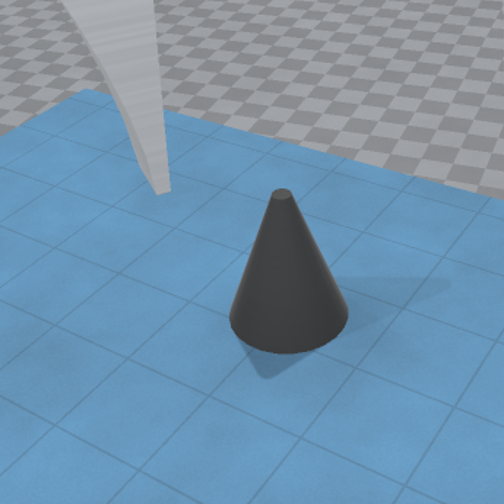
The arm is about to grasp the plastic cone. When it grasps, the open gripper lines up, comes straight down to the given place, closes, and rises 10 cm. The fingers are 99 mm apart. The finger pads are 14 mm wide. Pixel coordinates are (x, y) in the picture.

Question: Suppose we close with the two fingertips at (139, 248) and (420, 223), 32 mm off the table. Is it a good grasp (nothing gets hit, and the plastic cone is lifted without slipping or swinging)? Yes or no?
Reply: Yes
